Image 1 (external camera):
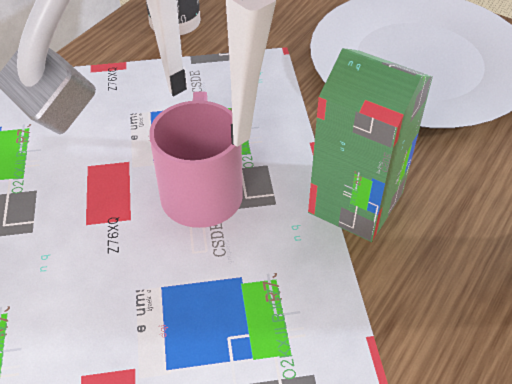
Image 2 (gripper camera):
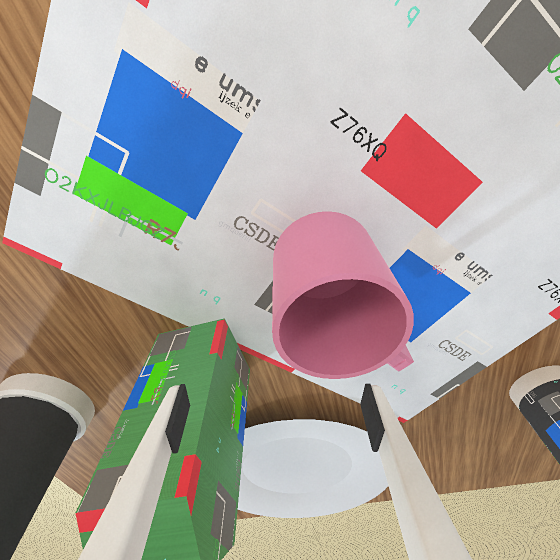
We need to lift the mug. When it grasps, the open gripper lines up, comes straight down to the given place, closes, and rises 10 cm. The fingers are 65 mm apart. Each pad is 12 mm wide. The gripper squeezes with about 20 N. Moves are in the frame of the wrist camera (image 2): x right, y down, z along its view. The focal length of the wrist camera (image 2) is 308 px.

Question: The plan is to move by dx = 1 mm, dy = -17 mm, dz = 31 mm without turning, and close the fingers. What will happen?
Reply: The fingers miss it, and close on air.

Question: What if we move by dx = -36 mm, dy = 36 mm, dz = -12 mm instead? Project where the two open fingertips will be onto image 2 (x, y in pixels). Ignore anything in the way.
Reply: (67, 517) and (263, 515)

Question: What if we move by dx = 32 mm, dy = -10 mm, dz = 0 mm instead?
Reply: (273, 366) and (446, 365)
